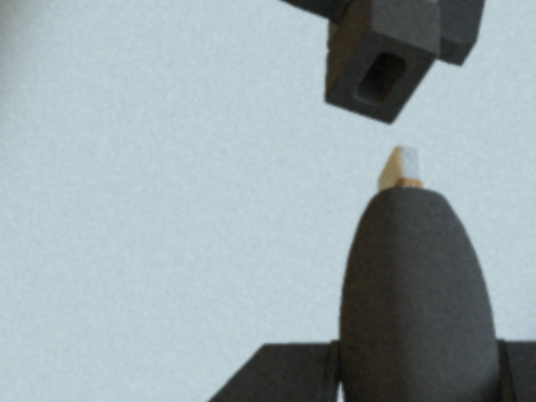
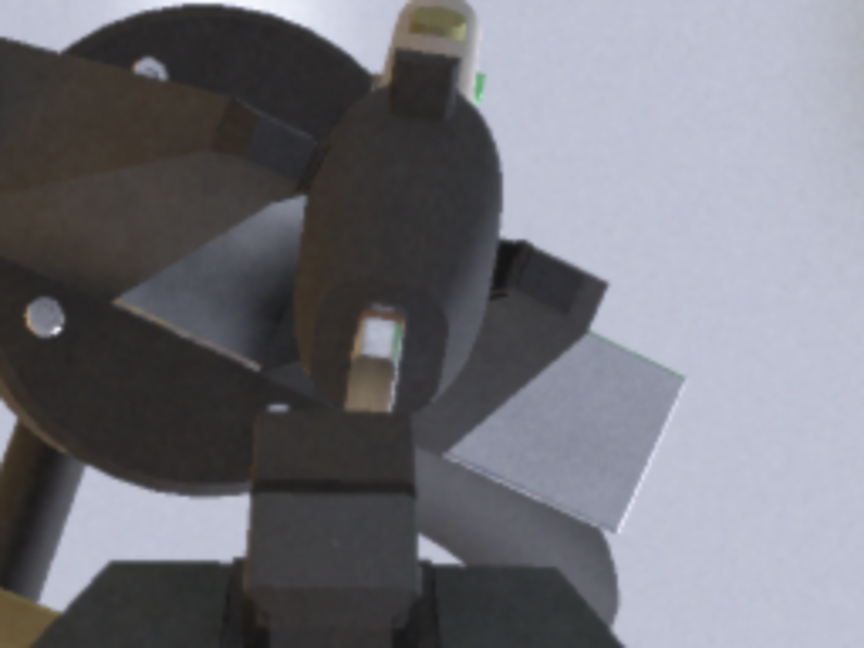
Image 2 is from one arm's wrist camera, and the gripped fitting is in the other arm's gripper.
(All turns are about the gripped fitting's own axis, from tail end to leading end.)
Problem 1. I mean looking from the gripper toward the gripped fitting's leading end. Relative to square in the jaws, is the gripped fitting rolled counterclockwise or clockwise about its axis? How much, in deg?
21° clockwise
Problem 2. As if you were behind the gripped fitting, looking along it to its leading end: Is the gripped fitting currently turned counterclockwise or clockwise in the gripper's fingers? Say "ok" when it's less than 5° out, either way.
Clockwise
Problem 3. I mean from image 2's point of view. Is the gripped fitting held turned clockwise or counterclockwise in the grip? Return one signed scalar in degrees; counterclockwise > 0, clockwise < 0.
21
